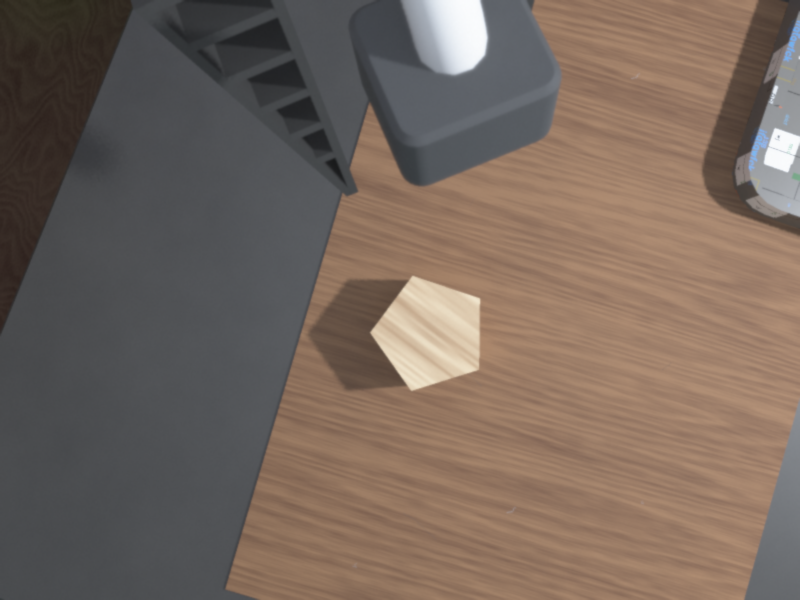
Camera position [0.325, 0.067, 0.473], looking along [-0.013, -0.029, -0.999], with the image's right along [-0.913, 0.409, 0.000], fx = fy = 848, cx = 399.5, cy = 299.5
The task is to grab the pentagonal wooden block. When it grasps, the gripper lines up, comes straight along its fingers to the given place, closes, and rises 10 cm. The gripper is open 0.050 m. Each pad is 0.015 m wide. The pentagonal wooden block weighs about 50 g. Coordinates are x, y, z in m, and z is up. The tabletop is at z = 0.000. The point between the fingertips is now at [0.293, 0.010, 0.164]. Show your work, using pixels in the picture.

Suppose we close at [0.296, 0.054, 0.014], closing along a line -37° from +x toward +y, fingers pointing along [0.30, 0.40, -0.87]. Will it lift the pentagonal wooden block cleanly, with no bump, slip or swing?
Open fingertips: [393, 273] and [483, 294]
Their height above the table: 0.014 m
Way in: clear.
The fingers overlap it by 0.013 m from their tips.
Width at the pads: 0.038 m
Once gripped, the pads press on it about 20° from head-on.
Weight: about 50 g
Center of mass: [429, 333]
The pads can hold that.
Answer: Yes.
